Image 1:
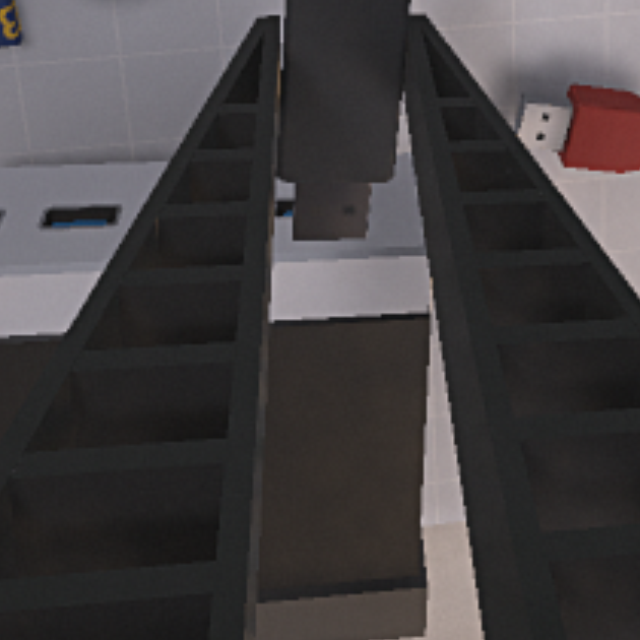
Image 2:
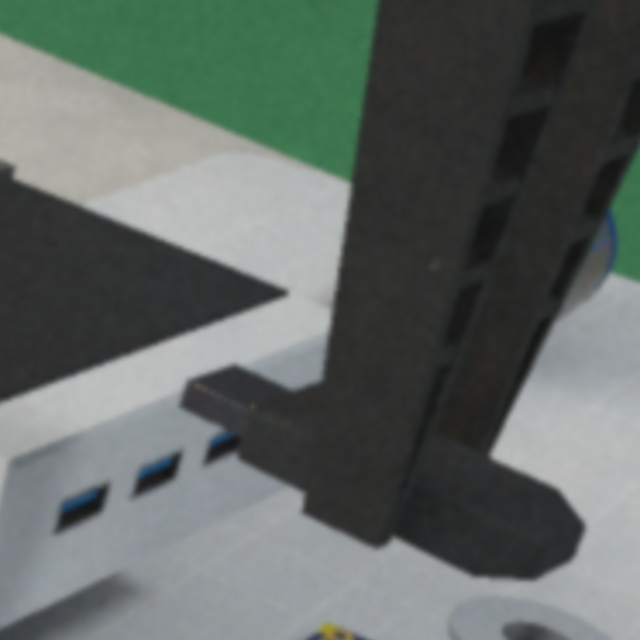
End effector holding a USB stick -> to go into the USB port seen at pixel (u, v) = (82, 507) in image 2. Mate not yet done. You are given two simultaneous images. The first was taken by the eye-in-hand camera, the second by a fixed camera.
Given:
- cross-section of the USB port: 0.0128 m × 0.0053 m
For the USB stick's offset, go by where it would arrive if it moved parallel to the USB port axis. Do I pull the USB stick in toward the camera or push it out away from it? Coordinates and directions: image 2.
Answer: Push it out away from the camera, 15.6 mm.
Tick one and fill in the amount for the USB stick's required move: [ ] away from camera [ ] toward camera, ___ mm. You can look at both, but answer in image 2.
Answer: Away from camera, 15.6 mm
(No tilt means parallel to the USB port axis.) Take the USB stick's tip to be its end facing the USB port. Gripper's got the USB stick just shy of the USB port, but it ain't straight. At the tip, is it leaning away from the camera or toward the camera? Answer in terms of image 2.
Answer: Away
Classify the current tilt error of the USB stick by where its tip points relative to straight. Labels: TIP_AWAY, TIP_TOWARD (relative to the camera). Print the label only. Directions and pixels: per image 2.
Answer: TIP_AWAY
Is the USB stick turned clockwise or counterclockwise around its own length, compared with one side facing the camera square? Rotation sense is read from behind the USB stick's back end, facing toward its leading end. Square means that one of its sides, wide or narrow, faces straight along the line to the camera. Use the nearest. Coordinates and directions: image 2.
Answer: Counterclockwise
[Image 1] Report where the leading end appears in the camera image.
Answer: (329, 231)
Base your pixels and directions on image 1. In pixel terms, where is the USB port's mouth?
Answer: (309, 207)
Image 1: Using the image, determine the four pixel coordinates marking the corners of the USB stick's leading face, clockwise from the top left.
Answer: (292, 222), (365, 222), (367, 240), (291, 241)
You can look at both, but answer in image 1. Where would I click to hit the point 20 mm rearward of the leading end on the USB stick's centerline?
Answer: (337, 122)
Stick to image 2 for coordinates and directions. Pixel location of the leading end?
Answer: (206, 384)
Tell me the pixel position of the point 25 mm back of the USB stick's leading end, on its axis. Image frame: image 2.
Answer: (359, 457)
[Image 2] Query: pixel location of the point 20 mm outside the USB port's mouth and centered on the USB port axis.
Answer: (192, 563)
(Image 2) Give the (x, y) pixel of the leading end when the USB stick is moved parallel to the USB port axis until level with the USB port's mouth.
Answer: (112, 342)
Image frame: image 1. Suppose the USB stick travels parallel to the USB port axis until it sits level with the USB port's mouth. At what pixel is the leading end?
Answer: (327, 314)
